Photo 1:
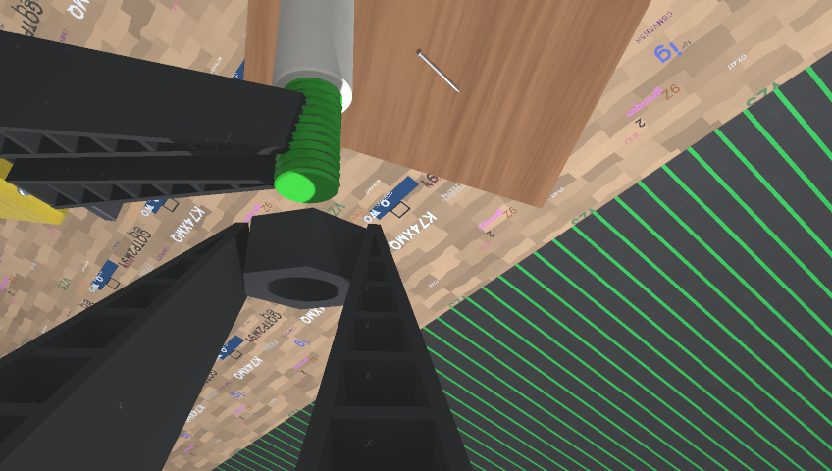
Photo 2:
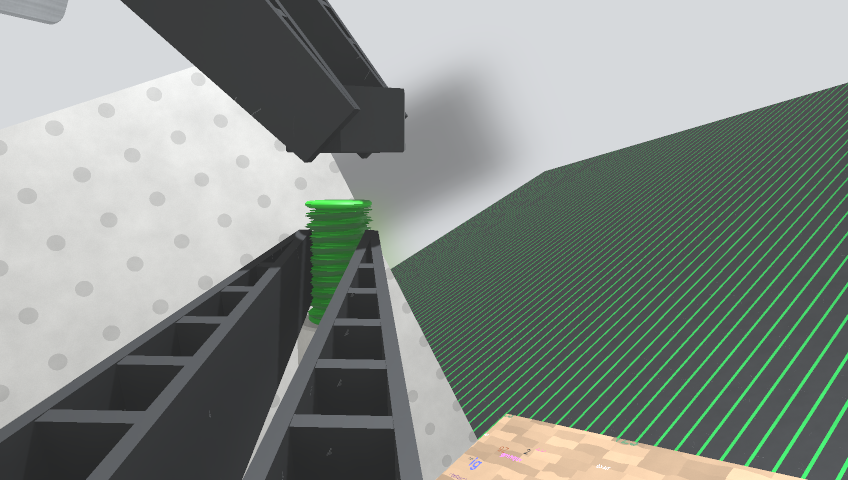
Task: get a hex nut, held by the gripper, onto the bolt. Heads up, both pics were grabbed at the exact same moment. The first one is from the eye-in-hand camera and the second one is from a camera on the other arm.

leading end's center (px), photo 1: (308, 235)
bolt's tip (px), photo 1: (306, 188)
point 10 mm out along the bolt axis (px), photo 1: (304, 225)
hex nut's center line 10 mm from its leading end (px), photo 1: (305, 275)
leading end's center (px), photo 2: (348, 151)
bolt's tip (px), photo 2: (338, 200)
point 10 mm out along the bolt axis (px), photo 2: (337, 157)
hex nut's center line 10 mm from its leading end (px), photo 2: (348, 107)
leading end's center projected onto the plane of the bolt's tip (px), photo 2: (350, 200)
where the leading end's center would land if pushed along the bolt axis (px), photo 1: (311, 193)

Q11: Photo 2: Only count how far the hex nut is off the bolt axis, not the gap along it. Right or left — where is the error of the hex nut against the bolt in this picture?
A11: Right

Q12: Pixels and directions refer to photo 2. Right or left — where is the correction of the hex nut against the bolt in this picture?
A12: Left

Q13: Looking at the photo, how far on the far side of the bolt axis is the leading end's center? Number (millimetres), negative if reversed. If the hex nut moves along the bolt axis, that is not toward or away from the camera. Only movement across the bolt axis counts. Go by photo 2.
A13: 0

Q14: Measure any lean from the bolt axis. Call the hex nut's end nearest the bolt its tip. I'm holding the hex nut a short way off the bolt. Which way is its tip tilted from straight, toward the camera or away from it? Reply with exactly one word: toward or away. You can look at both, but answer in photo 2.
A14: away

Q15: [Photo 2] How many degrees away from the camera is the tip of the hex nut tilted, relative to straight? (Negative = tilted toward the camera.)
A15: 3°

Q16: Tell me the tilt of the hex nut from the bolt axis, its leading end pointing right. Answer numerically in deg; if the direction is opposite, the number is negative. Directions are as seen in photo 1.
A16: 2

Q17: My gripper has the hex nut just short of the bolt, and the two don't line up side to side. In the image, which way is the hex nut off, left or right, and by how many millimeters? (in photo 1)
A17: Right, 1 mm

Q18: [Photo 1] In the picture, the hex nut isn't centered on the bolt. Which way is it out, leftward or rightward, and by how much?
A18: Rightward, 1 mm
